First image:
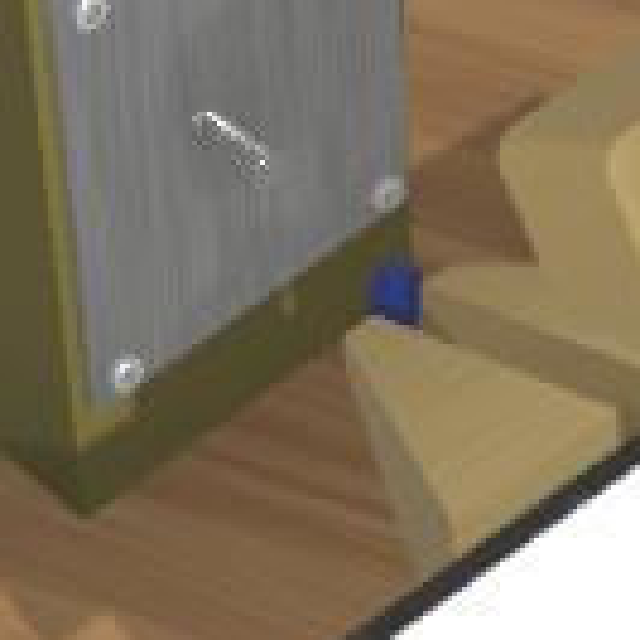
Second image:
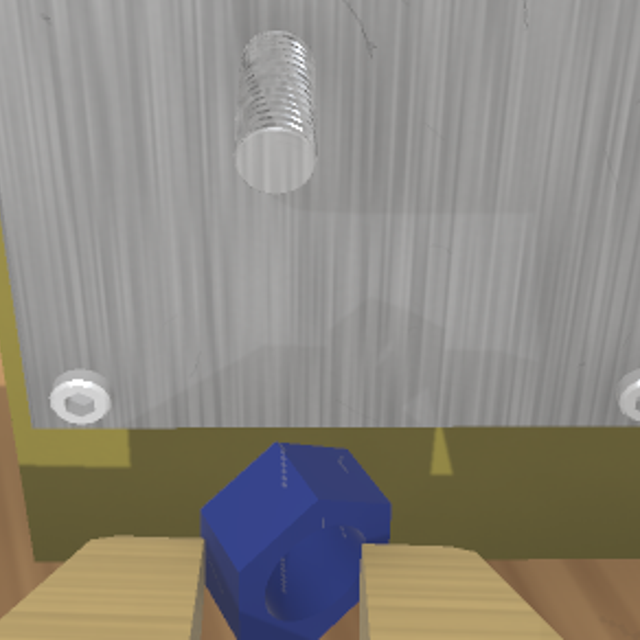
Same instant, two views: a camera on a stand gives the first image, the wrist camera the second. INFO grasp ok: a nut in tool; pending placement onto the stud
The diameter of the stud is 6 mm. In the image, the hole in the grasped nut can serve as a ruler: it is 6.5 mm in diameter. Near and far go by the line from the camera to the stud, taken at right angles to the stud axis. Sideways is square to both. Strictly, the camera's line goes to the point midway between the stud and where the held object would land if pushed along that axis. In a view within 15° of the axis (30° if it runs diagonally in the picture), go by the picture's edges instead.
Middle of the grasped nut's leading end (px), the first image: [378, 297]
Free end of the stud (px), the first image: [269, 172]
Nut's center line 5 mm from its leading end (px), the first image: [412, 302]
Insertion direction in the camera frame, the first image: [-0.60, -0.43, 0.67]
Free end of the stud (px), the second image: [275, 162]
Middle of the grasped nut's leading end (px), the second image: [273, 510]
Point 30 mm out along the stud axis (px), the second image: [269, 523]
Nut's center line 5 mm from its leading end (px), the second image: [315, 572]
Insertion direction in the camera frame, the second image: [-0.01, -0.49, 0.87]
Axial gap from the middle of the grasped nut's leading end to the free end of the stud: 2.1 cm
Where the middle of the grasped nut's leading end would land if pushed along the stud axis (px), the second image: [276, 271]
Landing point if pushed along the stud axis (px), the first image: [272, 223]
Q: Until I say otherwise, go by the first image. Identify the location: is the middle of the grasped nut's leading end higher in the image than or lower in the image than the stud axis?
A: Lower
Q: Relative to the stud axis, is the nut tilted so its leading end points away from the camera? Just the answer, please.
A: No
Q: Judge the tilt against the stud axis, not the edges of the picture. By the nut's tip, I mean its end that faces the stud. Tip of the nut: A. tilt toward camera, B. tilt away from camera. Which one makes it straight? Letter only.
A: B
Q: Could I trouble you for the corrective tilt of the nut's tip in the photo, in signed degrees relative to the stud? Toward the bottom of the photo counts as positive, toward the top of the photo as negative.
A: -26°
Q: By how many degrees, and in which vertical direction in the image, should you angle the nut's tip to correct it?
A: 26° up
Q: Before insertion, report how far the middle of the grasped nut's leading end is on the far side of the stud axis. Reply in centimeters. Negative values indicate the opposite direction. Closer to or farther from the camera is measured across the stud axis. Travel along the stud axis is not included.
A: +0.8
